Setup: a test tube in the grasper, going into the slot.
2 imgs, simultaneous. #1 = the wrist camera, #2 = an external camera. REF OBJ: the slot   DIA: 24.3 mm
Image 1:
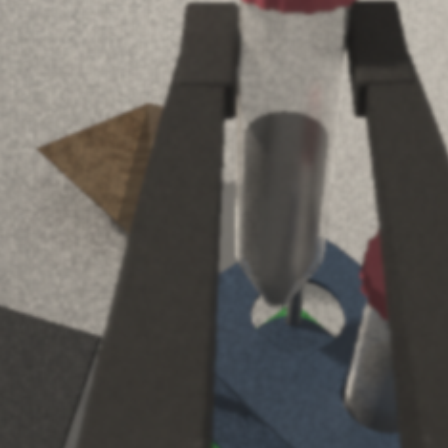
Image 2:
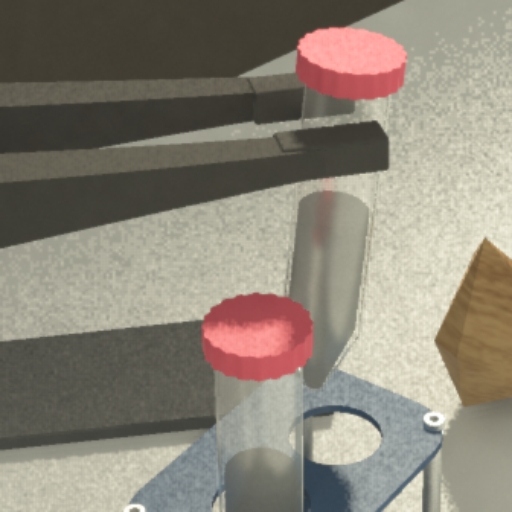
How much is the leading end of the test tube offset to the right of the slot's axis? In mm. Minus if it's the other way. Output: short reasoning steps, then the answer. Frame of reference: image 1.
Tip at (276, 301), slot at (298, 313)
Gap along the axis ≈ 11.5 mm
Pushed straight in, it lands at (274, 326)
Its miss has a component of 22.8 px to the left
Scale that way ≈ 3.84 px/mm
Offset = 22.8 / 3.84 = 5.9 mm
Answer: -5.9
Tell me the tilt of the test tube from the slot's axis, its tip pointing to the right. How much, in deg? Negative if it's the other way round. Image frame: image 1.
1
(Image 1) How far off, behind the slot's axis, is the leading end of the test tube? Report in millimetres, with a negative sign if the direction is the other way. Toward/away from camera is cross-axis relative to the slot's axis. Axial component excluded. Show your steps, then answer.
Image 1: tip at (276, 301), slot at (298, 313)
Image 2: tip at (313, 385), slot at (335, 434)
Let g be the gap along the axis, d the offset away from image 1's camera, and s the offset to the right in image 1
s ≈ -5.9 mm
In image 1 it looks 2.4 mm out along the axis: 0.56 g + 0.83 d + 0.02 s = 2.4
In image 2 it looks 12.2 mm out along the axis: 0.78 g + 0.09 d - 0.62 s = 12.2
Solving: g = 11.5 mm, d = -4.7 mm
Answer: -4.7
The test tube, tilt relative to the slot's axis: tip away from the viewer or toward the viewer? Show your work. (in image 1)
If it were straight, the test tube would be seen about 35° from end-on
It's seen about 41° from end-on
Its back end leans 41 - 35 = 6° away from the viewer, so its tip points toward the viewer
Answer: Toward
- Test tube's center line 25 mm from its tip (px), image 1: (280, 231)
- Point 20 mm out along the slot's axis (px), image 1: (303, 268)
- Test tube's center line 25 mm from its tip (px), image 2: (323, 304)
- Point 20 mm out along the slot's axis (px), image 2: (335, 371)
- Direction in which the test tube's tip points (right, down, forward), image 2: [-0.09, 0.90, 0.42]
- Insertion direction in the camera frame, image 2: [0.01, 0.90, 0.44]
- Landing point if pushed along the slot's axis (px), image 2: (313, 421)
